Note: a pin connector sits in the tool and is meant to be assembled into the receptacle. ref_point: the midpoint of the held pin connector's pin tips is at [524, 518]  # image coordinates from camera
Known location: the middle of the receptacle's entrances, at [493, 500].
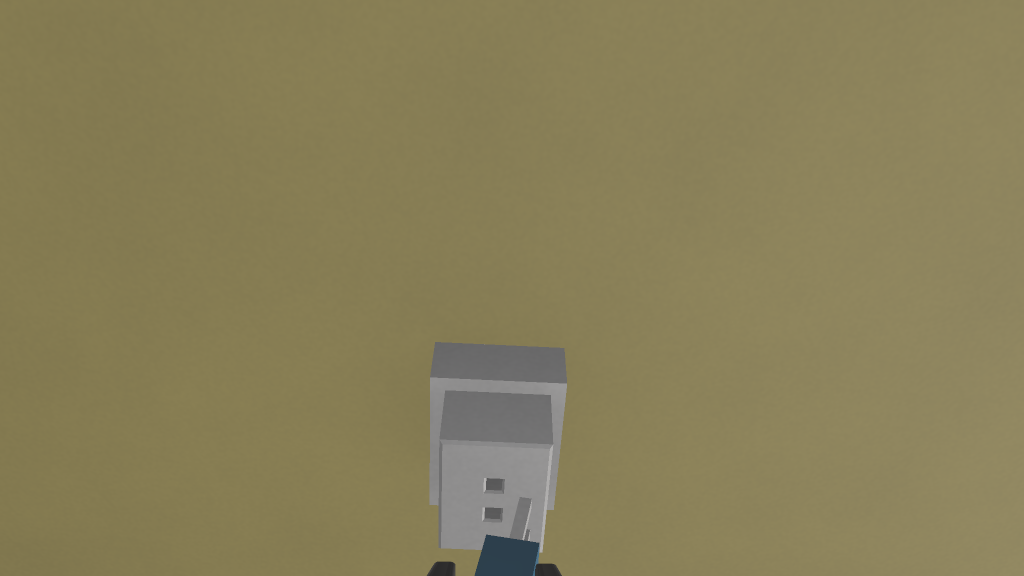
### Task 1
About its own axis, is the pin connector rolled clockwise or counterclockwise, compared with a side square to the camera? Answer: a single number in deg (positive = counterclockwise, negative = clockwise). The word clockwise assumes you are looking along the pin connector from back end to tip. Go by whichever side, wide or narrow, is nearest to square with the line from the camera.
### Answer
8

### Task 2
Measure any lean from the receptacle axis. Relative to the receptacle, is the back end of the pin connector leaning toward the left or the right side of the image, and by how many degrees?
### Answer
Toward the left side, 10 degrees

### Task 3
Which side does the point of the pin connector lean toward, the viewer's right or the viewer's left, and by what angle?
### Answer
The viewer's right, 10°

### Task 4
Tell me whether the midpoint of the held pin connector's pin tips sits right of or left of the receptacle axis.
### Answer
right

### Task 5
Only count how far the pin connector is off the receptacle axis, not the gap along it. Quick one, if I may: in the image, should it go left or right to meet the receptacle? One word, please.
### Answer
left

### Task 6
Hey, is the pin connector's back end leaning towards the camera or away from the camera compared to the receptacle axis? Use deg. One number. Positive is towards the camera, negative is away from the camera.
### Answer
3

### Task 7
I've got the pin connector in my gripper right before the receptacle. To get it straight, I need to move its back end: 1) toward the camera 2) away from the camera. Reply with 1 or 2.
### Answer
2

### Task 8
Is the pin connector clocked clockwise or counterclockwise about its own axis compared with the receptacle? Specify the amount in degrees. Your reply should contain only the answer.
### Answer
counterclockwise, 2°

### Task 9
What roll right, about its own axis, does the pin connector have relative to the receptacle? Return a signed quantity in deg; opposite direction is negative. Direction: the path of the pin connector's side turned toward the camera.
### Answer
-2

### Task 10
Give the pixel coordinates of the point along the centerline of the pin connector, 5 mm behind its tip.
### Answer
[517, 547]

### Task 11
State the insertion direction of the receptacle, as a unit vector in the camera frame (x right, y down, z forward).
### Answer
[0.01, -0.52, 0.85]

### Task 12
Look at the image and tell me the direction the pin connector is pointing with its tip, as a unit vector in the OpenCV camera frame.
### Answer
[0.18, -0.46, 0.87]

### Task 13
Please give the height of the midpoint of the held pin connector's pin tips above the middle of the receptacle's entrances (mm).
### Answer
3 mm

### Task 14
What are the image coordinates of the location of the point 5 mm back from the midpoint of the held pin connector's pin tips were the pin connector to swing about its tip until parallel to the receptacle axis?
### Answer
[525, 549]

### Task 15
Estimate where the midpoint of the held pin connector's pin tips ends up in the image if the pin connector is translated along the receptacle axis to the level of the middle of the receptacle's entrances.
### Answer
[524, 501]
